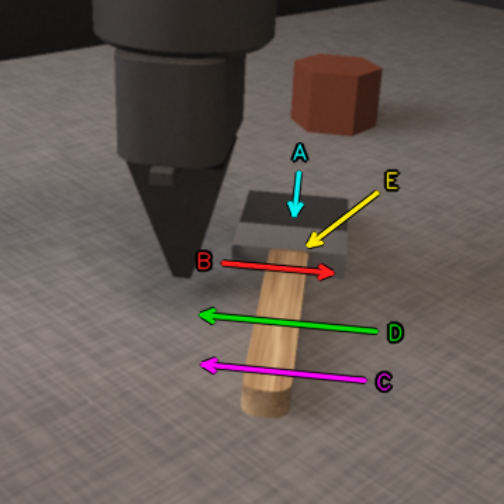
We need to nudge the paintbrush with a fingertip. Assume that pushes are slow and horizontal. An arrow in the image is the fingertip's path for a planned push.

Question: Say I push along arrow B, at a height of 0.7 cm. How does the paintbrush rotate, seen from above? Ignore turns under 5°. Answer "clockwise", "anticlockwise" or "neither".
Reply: anticlockwise
